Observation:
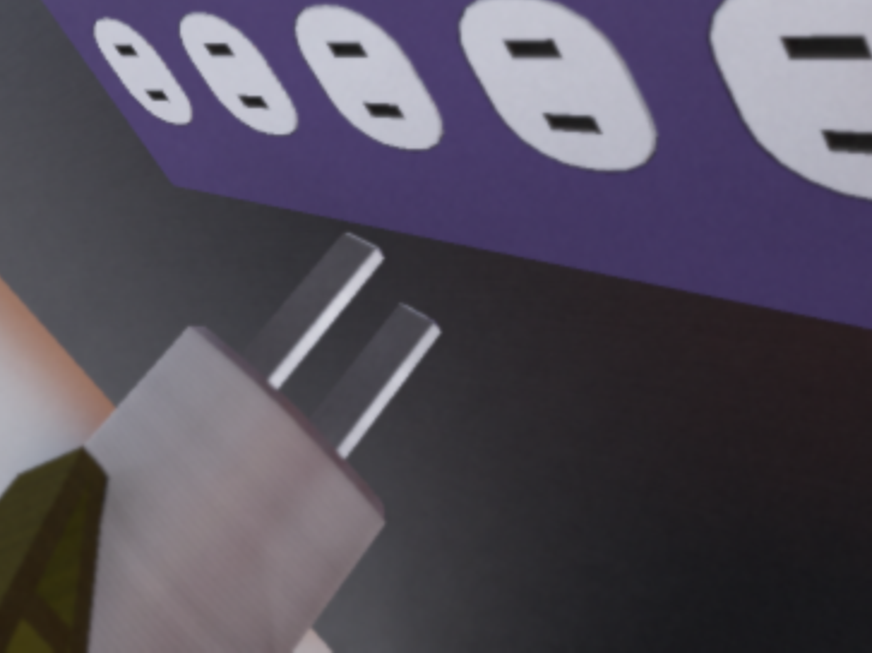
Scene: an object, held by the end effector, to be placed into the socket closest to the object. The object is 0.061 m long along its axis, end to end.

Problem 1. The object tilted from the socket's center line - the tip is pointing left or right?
right

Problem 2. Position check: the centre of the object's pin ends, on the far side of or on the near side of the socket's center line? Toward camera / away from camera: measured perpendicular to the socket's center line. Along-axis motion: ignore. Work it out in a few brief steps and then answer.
Tip at (393, 279), socket at (552, 86)
Gap along the axis ≈ 34.0 mm
Pushed straight in, it lands at (530, 84)
Its miss has a component of 10.6 px to the far side
Scale that way ≈ 4.57 px/mm
Offset = 10.6 / 4.57 = 2.3 mm
Final answer: far side

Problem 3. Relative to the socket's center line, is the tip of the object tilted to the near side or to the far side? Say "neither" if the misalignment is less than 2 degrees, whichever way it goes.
near side
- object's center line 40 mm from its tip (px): (142, 593)
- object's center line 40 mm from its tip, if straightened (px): (158, 615)
